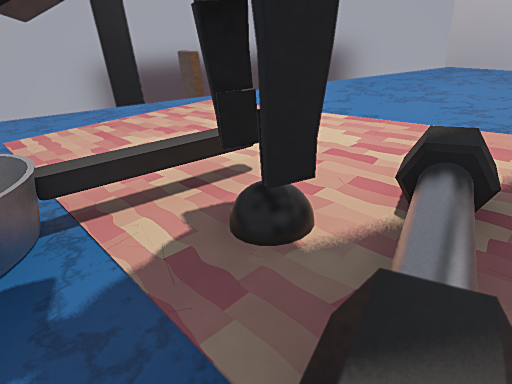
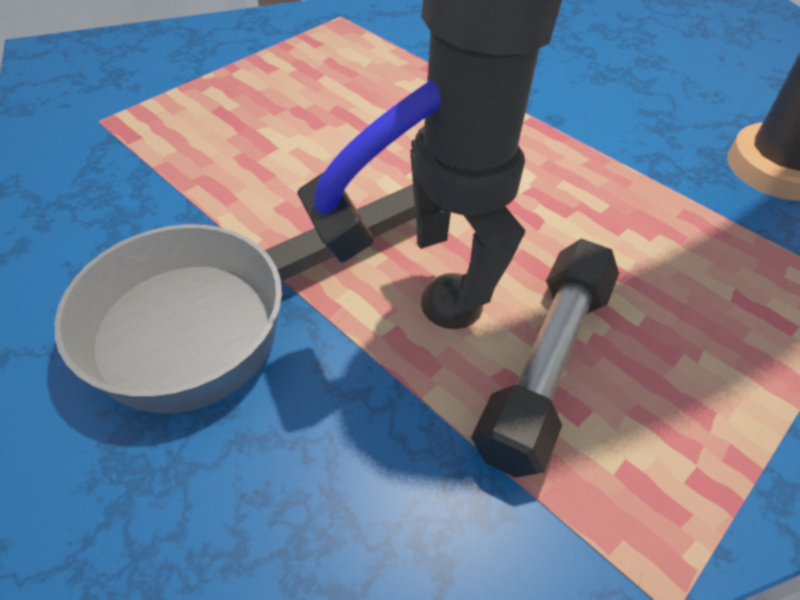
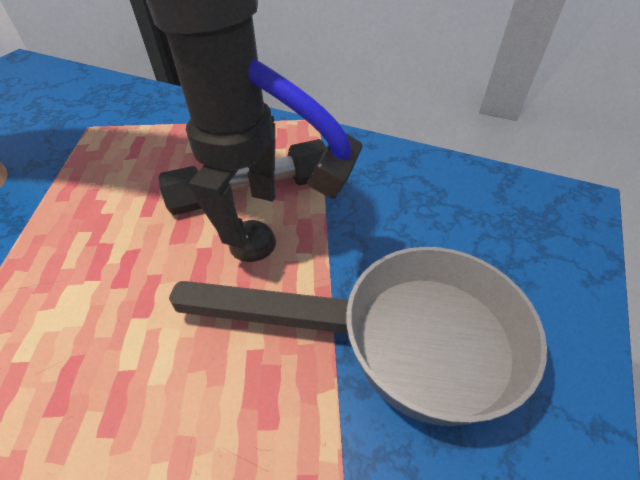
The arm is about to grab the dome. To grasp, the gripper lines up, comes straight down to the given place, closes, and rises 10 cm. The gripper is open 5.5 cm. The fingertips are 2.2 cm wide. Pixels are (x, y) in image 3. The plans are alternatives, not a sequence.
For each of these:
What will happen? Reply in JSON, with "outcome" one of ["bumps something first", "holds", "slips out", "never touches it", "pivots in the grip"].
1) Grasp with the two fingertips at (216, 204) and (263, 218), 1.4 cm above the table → {"outcome": "bumps something first"}
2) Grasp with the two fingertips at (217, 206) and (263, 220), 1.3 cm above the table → {"outcome": "bumps something first"}
